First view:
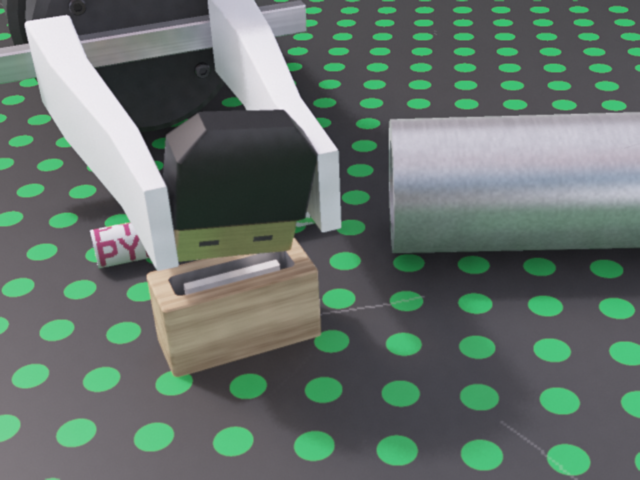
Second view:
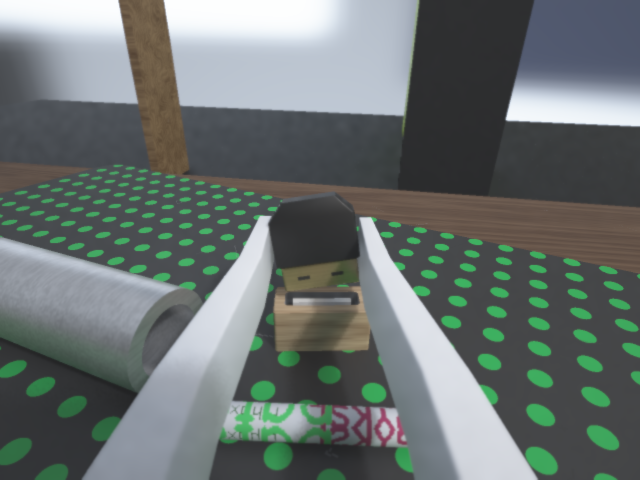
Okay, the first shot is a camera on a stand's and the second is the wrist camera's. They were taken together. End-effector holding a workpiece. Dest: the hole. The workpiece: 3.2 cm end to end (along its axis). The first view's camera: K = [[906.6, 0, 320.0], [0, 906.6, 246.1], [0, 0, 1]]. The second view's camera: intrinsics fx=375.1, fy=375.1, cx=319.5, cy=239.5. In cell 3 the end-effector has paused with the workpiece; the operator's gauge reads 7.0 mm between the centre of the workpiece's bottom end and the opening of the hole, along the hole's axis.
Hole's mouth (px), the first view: (231, 271)
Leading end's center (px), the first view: (229, 245)
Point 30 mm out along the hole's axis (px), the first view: (217, 151)
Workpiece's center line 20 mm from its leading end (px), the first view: (239, 170)
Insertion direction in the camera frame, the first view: [0.04, 0.84, 0.54]
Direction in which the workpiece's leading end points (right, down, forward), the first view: [-0.17, 0.77, 0.61]
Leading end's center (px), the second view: (322, 282)
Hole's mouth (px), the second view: (322, 298)
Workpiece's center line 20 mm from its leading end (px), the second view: (314, 231)
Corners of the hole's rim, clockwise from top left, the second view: (285, 292), (357, 291), (360, 305), (284, 305)
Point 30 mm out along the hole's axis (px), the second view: (323, 226)
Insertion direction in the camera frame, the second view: [-0.02, 0.89, 0.46]
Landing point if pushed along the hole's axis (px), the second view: (322, 298)
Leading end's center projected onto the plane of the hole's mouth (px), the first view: (232, 271)

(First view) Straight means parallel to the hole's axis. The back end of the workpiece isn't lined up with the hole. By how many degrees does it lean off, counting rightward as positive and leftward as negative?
+11°

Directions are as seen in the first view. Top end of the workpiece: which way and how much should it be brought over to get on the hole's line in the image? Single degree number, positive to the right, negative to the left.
-11°

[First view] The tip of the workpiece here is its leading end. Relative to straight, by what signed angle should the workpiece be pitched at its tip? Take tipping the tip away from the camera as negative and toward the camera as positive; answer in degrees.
+7°

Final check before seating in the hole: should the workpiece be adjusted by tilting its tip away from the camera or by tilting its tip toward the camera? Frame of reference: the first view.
It should be adjusted by tilting its tip 7° toward the camera.

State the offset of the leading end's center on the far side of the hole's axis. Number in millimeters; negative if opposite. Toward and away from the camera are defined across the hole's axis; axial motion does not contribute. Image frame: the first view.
-0.2

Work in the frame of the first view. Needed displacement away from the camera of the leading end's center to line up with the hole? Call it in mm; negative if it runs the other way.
0.2

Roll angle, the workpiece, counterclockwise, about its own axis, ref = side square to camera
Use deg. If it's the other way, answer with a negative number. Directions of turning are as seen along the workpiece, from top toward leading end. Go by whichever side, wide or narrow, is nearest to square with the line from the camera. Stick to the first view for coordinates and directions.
21

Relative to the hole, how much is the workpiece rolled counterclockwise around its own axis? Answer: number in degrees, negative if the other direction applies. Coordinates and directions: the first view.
-2

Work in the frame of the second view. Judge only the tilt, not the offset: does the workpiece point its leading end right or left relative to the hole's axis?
Right

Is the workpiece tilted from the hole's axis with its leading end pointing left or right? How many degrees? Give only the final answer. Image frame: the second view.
10° right
